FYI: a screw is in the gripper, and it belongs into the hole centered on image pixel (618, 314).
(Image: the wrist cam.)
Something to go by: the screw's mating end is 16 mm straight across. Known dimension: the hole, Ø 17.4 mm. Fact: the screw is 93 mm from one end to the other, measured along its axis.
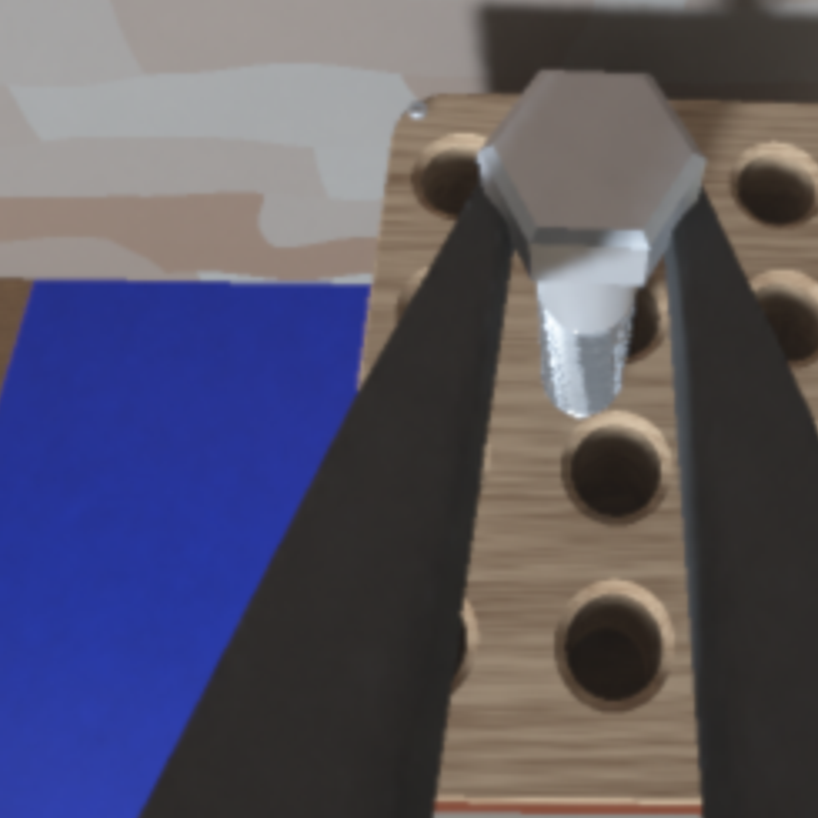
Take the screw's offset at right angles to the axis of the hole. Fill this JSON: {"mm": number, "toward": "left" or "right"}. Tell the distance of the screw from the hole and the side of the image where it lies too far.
{"mm": 6.2, "toward": "left"}
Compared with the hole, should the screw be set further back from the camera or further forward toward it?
Further back
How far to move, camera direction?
14.2 mm away from the camera.
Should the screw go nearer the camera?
No
